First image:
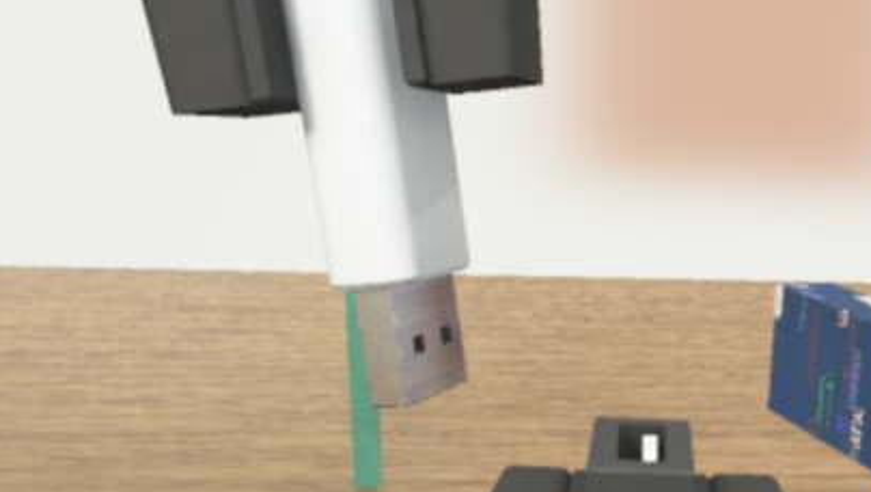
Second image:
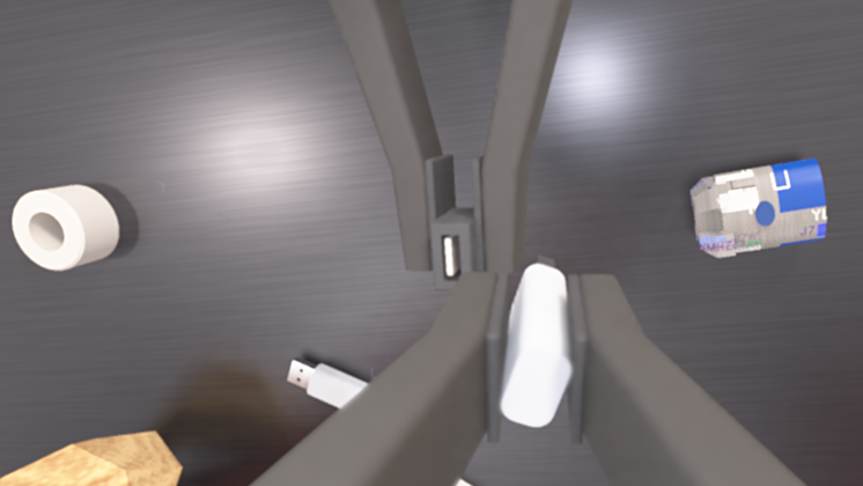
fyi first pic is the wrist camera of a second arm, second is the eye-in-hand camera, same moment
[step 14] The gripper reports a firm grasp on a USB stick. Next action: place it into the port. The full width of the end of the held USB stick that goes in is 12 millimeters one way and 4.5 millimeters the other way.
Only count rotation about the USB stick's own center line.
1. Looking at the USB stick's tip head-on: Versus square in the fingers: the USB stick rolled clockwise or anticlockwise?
Anticlockwise
